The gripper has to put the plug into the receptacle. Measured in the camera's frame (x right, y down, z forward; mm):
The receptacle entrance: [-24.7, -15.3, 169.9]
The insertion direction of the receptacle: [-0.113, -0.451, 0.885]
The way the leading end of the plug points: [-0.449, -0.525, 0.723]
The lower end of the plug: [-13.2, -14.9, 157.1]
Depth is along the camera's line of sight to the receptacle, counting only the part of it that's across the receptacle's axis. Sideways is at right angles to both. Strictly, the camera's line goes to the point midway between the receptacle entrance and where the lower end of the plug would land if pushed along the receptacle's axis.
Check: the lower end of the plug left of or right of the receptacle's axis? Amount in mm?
right, 10.0 mm
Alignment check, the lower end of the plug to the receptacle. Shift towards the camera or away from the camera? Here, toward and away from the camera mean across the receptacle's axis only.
away
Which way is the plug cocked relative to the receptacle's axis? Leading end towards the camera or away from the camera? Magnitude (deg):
towards, 8°
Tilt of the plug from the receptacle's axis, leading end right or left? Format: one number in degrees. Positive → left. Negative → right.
21
